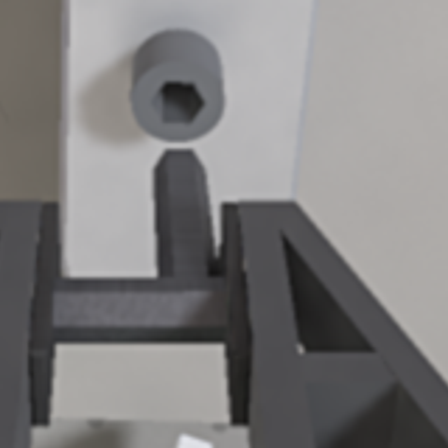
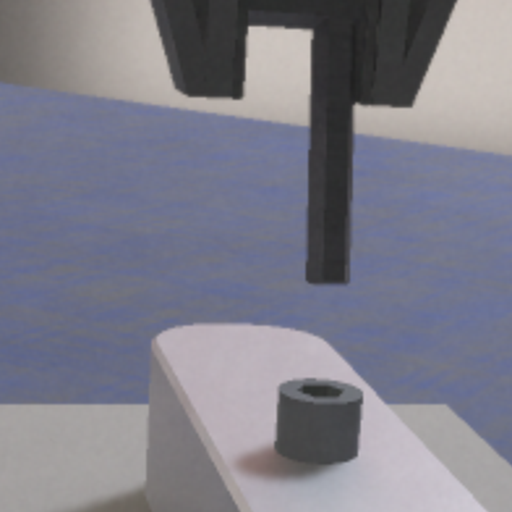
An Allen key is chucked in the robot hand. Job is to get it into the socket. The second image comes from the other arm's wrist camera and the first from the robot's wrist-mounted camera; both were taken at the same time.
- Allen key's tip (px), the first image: (178,168)
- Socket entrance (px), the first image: (178,102)
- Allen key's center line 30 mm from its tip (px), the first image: (191,309)
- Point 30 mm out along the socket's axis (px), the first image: (185,277)
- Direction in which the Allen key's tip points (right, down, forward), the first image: [-0.01, -0.36, 0.93]
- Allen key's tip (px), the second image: (327,284)
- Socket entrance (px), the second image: (321,390)
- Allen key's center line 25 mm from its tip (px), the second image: (333,55)
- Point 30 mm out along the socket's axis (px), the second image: (341,125)
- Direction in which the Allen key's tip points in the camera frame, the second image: [-0.03, 0.99, 0.14]
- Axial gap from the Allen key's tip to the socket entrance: 12.5 mm
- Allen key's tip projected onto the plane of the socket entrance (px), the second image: (319,390)
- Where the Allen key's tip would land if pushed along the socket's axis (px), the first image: (176,103)

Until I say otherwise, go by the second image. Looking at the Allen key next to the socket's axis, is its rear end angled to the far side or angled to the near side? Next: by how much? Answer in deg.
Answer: Far side, 11 degrees

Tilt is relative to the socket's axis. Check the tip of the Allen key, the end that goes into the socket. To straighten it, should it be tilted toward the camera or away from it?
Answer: Away from it

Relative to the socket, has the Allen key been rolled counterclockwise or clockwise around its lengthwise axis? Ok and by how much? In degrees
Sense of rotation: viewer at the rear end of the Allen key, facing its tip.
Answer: Counterclockwise, 2 degrees

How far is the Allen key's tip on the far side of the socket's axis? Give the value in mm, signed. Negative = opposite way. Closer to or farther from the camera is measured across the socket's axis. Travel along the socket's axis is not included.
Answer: -0.1

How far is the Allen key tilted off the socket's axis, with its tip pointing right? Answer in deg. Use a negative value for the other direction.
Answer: 3
